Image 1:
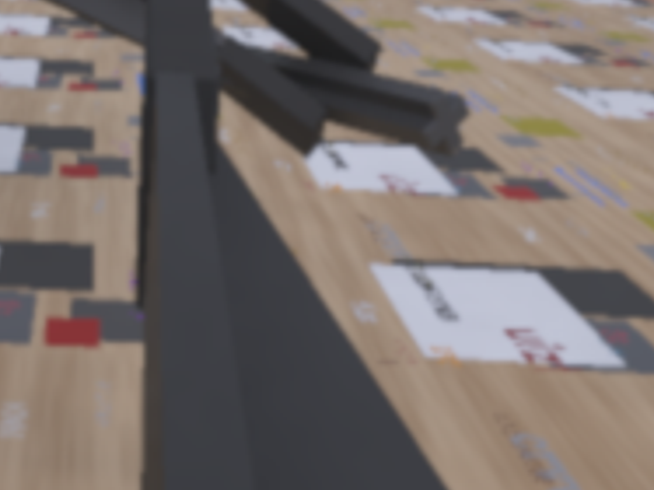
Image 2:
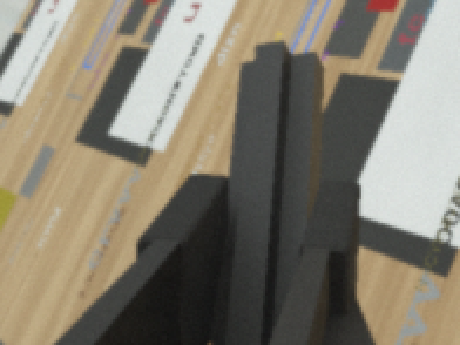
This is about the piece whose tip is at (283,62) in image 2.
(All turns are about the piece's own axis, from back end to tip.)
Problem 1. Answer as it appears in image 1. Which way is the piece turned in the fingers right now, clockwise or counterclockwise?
Clockwise

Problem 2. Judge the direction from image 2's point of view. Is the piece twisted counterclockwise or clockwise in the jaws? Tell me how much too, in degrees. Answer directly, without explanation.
Counterclockwise, 15 degrees

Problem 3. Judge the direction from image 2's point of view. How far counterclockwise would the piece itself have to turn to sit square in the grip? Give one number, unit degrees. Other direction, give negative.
-15
